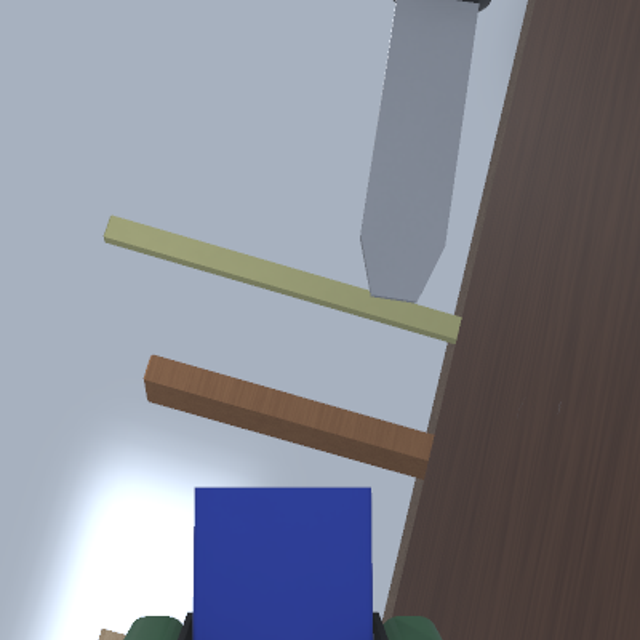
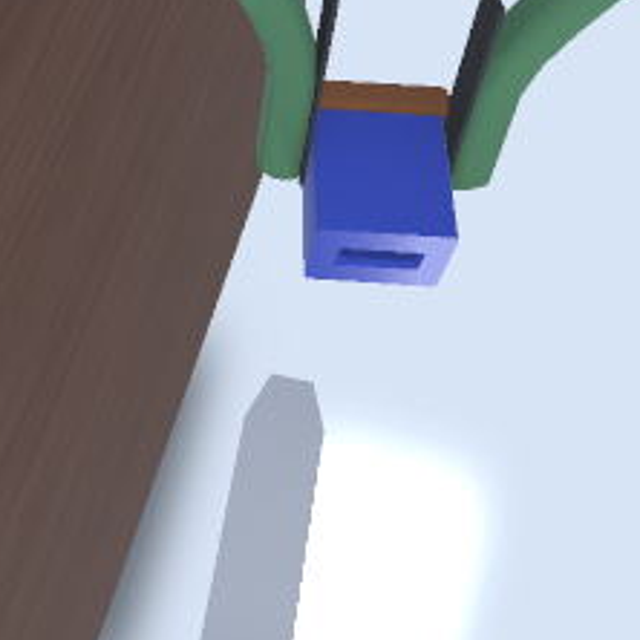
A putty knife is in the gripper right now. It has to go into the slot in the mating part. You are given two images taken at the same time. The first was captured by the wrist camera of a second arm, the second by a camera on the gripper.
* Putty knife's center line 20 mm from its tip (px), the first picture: (414, 159)
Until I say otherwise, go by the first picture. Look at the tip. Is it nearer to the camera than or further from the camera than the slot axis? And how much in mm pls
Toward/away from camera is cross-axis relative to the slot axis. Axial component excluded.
1.5 mm nearer
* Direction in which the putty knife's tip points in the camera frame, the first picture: [-0.15, 0.98, -0.11]
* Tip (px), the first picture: (393, 299)
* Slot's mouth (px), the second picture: (378, 259)
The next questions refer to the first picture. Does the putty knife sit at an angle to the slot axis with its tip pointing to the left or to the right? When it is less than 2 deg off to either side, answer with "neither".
Left
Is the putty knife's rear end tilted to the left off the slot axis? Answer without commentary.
No
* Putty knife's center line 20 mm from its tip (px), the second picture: (270, 500)
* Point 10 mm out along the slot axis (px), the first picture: (282, 417)
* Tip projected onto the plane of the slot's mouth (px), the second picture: (290, 243)
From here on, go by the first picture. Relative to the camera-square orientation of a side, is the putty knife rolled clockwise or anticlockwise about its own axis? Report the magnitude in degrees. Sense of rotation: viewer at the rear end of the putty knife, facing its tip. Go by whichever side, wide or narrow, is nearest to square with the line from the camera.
4.5 deg anticlockwise
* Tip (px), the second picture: (291, 379)
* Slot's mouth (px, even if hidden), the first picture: (282, 491)
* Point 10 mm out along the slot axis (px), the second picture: (382, 308)
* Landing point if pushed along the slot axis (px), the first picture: (396, 489)
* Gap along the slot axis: 25.7 mm
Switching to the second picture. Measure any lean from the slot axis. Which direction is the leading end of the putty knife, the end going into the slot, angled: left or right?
right
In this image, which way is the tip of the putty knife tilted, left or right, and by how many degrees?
Right, 8.7 degrees
